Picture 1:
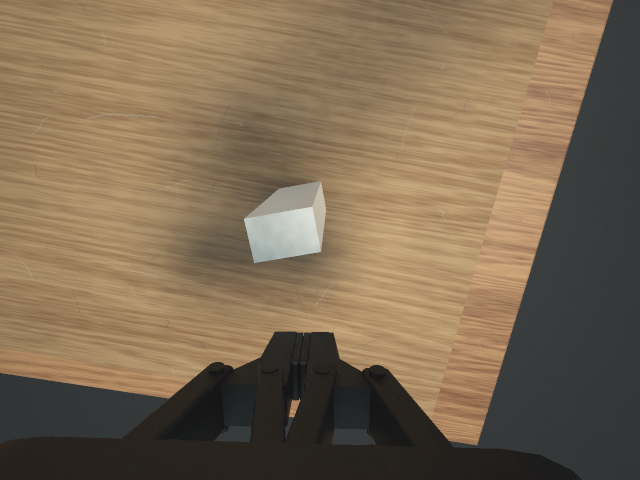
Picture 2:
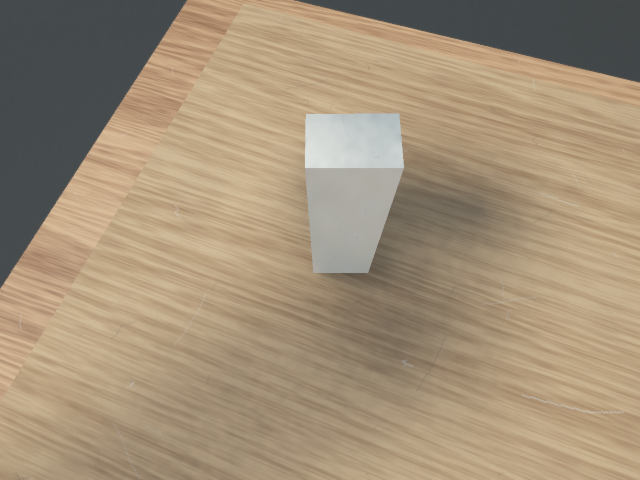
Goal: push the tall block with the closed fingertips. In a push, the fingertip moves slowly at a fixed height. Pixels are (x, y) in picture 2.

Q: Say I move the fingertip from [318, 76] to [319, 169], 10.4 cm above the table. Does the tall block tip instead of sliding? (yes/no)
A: yes
